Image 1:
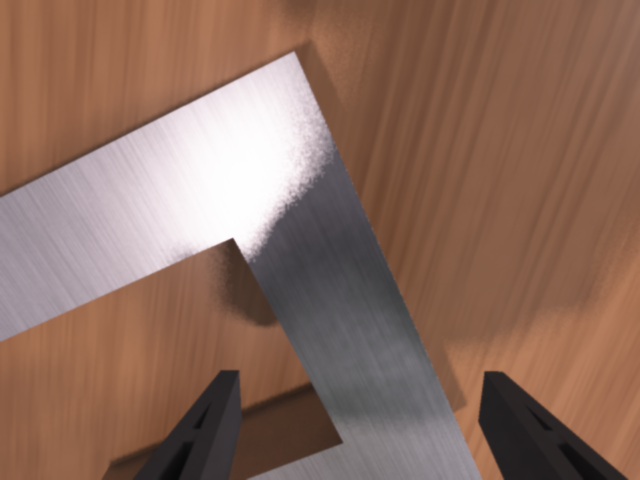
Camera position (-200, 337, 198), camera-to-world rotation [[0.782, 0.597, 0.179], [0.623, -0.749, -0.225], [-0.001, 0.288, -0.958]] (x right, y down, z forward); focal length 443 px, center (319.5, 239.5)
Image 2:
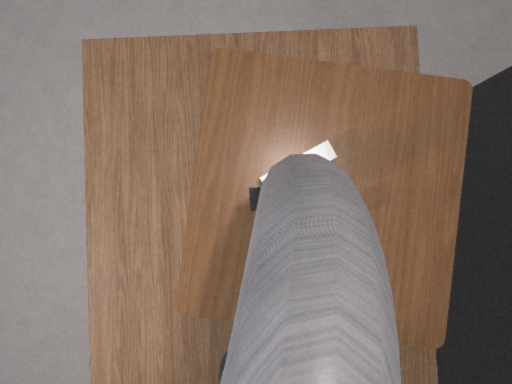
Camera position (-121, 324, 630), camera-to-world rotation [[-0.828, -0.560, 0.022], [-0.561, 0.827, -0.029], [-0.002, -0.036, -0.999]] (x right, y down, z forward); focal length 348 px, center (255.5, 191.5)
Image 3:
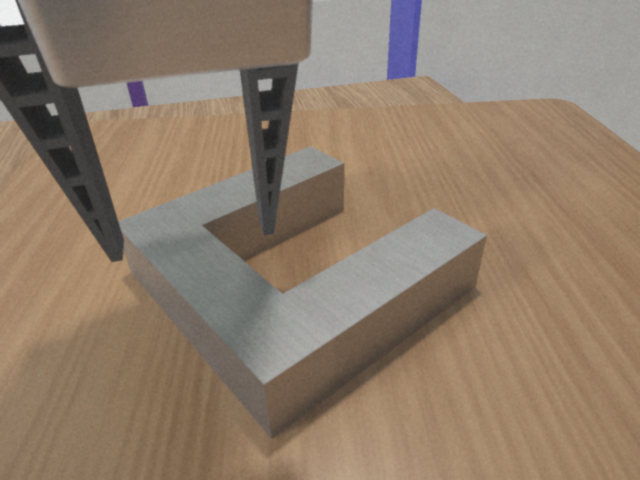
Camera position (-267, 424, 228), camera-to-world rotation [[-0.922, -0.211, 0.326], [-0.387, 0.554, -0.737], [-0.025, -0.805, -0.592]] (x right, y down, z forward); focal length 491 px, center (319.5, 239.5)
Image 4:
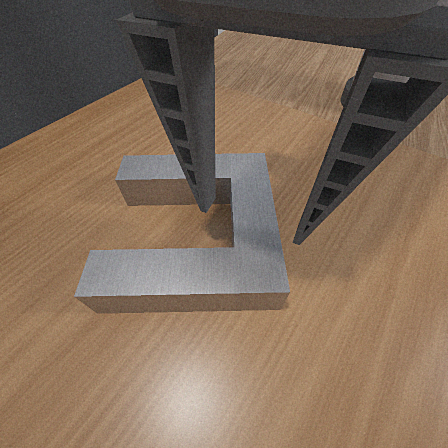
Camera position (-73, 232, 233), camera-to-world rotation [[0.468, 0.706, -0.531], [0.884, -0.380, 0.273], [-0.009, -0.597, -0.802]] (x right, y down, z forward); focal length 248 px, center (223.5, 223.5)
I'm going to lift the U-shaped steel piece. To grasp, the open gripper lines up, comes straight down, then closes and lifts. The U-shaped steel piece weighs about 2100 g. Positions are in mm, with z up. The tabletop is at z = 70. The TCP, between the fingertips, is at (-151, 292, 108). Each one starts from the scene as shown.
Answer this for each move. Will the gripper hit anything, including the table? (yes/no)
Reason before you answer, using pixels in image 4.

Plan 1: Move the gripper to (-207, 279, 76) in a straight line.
Path of the gripper's tip: (251, 219) to (200, 202)
Height above the table: 38 mm to 6 mm
After 15 mm, a finger hits the U-shaped steel piece at (279, 237).
Answer: yes

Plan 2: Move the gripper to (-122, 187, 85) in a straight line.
Path of the gripper's tip: (251, 219) to (108, 357)
Height above the table: 38 mm to 15 mm
After 36 mm, a finger hits the U-shaped steel piece at (258, 289).
Answer: yes

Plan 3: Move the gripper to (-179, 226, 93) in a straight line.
Path of the gripper's tip: (251, 219) to (144, 241)
Height above the table: 38 mm to 23 mm
After 36 mm, a finger hits the U-shaped steel piece at (240, 256).
Answer: yes
